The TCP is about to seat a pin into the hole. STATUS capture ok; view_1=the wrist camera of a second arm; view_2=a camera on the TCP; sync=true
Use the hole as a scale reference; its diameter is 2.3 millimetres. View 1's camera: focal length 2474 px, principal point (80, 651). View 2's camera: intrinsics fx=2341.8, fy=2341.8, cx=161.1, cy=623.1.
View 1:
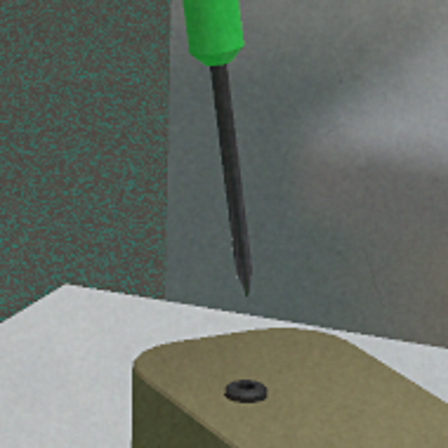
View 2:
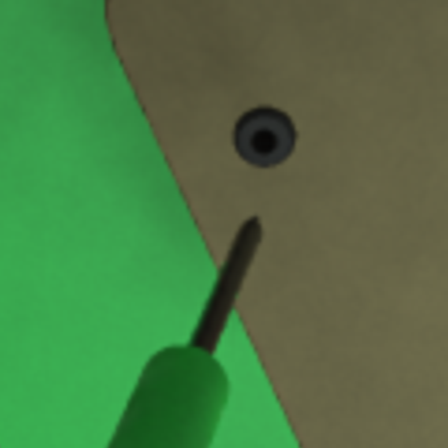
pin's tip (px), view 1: (247, 296)
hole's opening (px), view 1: (246, 386)
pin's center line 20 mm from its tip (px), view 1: (226, 125)
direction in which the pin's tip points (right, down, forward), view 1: [0.15, 0.92, 0.37]
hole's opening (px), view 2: (264, 141)
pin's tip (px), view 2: (256, 217)
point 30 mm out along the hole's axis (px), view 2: (254, 335)
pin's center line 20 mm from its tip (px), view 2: (209, 329)
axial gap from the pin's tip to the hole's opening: 11.4 mm
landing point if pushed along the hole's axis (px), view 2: (260, 148)
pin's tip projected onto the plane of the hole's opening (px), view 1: (244, 388)
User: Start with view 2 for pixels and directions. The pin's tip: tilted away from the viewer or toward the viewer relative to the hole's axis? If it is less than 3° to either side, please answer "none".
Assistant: away
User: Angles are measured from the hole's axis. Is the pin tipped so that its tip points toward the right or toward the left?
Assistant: Its tip points toward the right.
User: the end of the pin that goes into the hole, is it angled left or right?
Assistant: right
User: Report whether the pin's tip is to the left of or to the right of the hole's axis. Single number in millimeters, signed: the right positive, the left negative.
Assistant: -0.3
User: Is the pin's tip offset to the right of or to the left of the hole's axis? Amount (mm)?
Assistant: 0.3 mm left
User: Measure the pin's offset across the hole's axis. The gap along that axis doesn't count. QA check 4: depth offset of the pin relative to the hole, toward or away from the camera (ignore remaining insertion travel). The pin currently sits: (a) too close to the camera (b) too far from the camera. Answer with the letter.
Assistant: b
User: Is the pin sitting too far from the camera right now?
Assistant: Yes
